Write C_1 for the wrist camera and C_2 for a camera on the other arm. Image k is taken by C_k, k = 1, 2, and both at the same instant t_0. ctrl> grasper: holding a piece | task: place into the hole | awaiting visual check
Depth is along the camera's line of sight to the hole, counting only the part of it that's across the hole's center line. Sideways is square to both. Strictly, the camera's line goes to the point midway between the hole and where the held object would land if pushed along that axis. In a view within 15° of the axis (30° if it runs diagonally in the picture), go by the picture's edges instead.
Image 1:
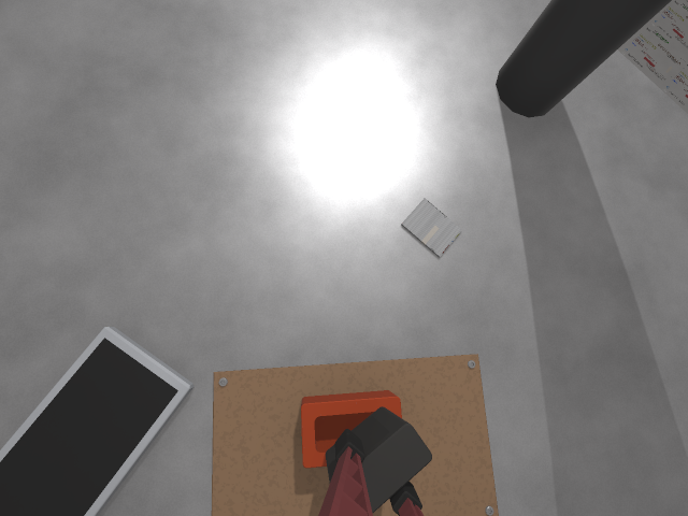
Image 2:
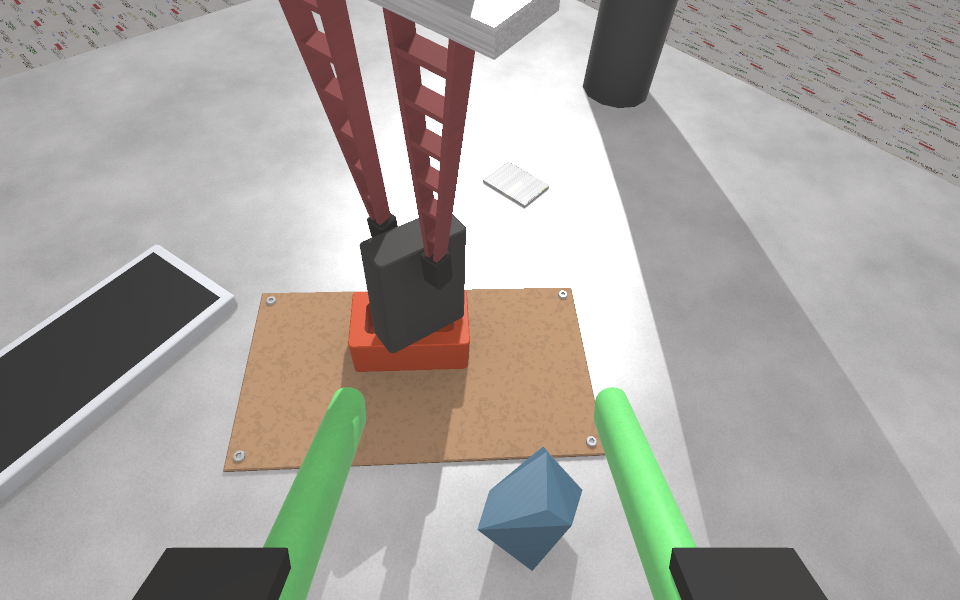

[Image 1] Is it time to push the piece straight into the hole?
Not yet. Tilt the piece's back end 4 deg away from the viewer, pivoting on its leading end. Roll it 32 deg clockwise, as seen from its back end. Move the piece 2 mm to the left and 6 mm toward the viewer. Then push it straight in.
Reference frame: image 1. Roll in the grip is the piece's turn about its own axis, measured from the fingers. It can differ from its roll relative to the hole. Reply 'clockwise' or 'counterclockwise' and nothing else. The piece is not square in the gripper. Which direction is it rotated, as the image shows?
clockwise
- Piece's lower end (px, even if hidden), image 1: (363, 442)
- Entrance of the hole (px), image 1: (353, 431)
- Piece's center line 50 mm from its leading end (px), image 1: (382, 473)
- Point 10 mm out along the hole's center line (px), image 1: (355, 437)
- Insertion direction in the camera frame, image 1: [-0.10, 0.20, 0.97]
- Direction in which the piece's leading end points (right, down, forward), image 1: [-0.09, 0.27, 0.96]
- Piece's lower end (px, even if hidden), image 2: (420, 323)
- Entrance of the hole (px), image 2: (409, 316)
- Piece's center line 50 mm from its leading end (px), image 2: (413, 236)
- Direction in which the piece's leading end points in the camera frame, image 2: [-0.04, 0.66, 0.75]
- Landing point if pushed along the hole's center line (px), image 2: (420, 325)
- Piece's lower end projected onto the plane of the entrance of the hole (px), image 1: (362, 441)
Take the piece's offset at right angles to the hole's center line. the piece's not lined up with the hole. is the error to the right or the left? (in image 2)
to the right
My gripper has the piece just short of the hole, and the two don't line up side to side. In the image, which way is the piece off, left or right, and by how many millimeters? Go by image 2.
Right, 4 mm
